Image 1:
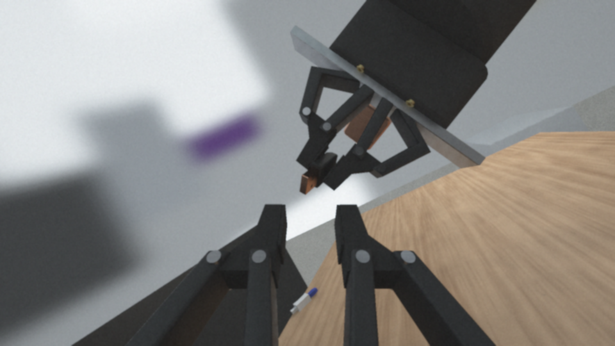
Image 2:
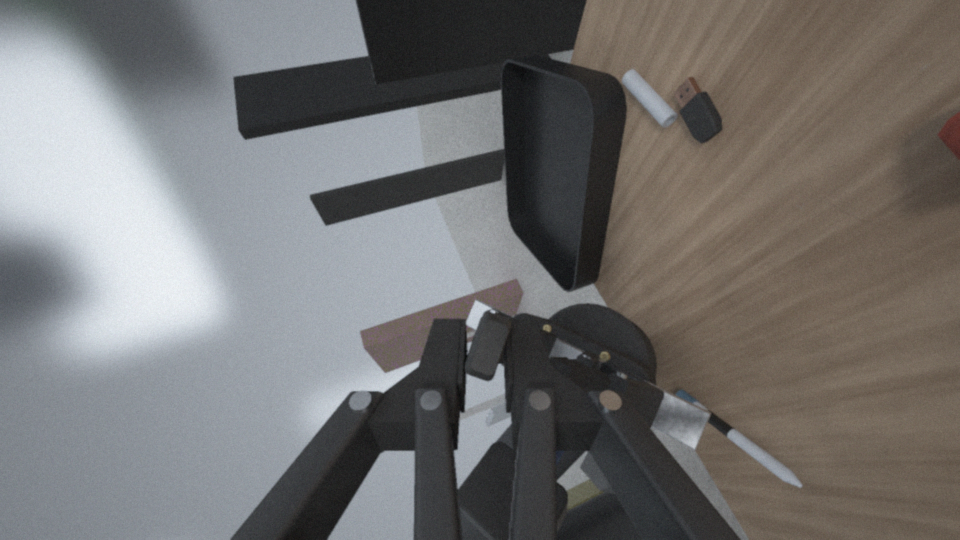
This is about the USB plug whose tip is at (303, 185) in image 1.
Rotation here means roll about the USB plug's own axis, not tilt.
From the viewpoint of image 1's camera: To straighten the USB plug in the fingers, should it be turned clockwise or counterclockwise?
clockwise

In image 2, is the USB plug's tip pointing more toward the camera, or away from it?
away

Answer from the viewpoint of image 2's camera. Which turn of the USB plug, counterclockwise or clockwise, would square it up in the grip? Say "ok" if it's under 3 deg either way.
counterclockwise

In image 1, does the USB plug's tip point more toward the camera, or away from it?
toward
